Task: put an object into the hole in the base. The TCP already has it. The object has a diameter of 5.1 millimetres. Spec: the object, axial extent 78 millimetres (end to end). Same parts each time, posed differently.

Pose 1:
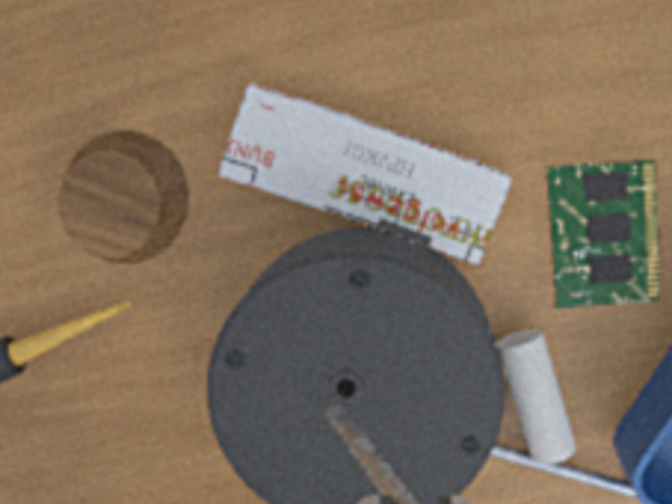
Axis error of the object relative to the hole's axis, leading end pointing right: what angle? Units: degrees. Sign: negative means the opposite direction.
-18
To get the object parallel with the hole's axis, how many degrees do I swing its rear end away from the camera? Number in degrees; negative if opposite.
6
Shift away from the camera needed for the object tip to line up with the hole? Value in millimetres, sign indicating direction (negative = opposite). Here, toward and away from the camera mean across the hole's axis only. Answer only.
0.4
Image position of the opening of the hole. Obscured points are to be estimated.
[346, 388]

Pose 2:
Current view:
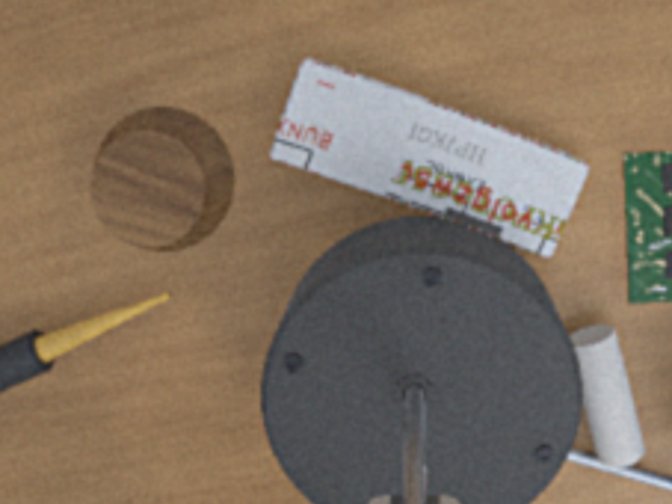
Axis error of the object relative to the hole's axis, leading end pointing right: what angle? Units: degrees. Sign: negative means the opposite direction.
0
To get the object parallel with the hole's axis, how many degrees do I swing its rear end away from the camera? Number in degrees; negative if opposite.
0
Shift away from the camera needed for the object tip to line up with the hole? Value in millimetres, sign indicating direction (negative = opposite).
0.0
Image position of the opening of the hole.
[414, 394]

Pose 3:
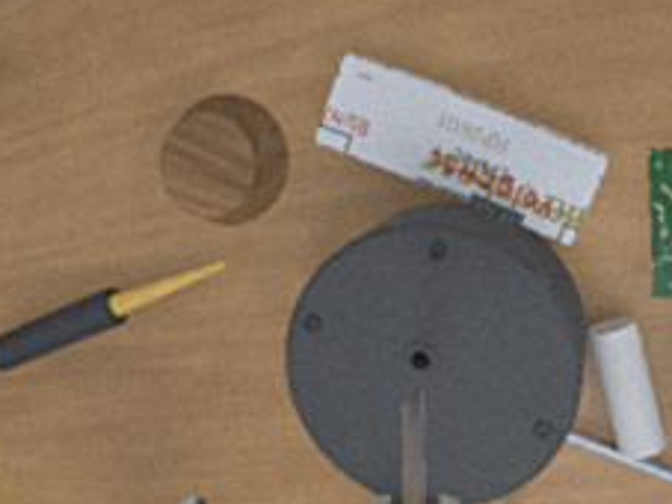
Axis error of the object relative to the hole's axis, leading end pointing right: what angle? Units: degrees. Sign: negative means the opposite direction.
-12
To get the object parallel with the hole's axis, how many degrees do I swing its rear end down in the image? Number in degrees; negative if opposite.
-2
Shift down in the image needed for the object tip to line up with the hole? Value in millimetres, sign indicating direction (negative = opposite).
-3.2
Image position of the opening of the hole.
[419, 360]

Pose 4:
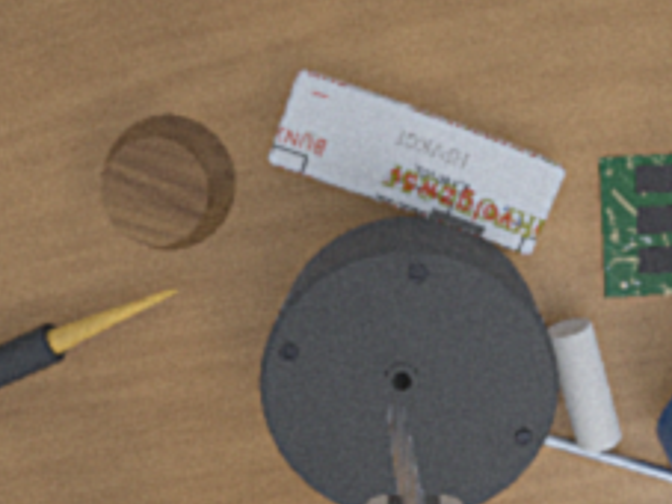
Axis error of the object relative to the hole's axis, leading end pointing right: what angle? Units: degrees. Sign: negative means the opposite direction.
-4
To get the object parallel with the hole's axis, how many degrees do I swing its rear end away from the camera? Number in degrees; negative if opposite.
4
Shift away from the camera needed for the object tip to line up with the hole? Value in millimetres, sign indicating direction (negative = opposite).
-0.1
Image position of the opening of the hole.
[401, 381]

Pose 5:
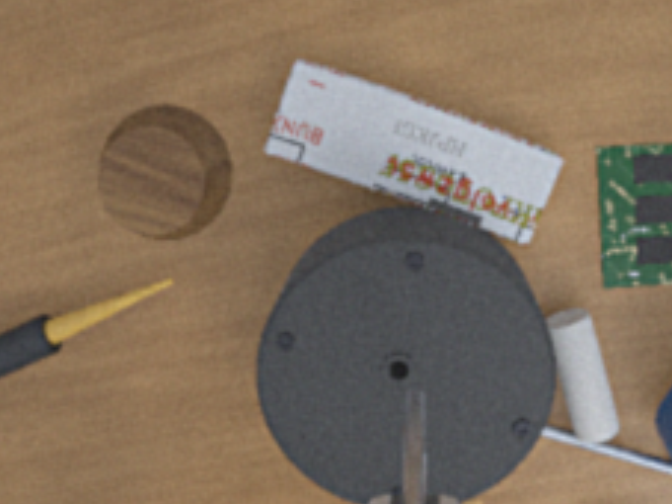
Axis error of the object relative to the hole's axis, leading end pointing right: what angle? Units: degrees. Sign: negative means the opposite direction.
0
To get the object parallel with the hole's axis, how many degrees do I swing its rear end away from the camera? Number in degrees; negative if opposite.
1
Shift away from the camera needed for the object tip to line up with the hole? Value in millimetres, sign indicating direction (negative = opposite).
0.2
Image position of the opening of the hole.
[398, 370]

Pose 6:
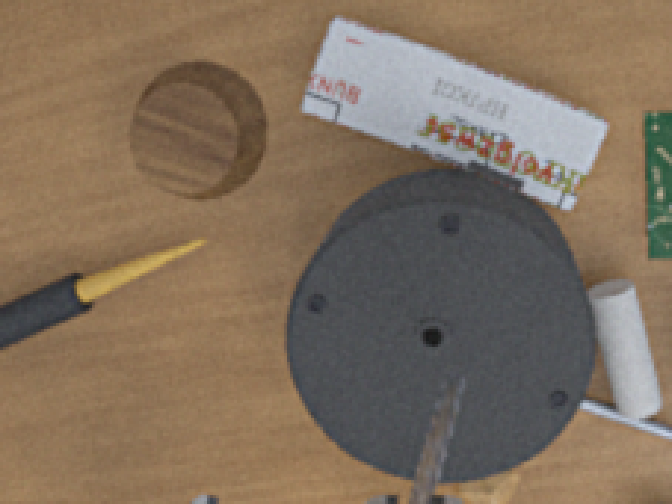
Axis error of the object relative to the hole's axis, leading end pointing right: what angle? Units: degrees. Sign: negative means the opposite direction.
5
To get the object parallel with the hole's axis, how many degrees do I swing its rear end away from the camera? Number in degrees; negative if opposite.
-3
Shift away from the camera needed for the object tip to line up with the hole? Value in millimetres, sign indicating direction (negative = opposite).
-5.1
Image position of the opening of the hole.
[432, 337]

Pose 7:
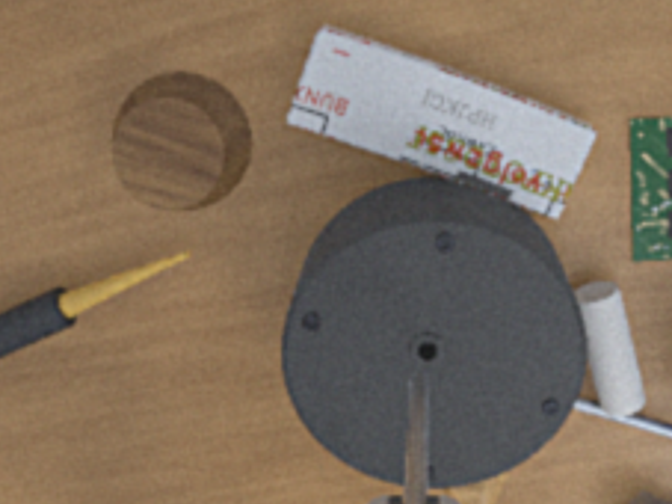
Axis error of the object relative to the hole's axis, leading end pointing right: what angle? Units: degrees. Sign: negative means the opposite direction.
1
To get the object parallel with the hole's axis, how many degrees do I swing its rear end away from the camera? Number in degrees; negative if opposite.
1
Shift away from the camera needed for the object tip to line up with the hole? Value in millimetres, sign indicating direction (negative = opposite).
0.0
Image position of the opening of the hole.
[427, 351]

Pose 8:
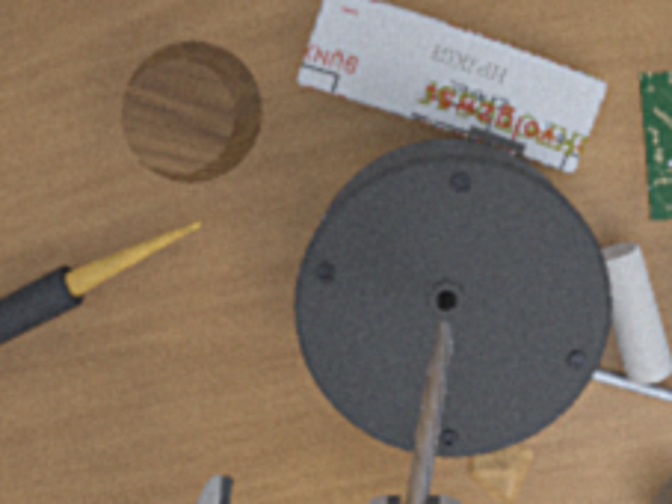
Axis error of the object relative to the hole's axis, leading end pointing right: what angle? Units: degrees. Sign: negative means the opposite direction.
9
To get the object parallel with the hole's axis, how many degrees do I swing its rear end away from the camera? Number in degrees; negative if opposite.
-19
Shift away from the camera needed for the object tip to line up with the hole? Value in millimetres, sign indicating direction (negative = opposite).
-3.0
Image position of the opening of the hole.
[446, 300]
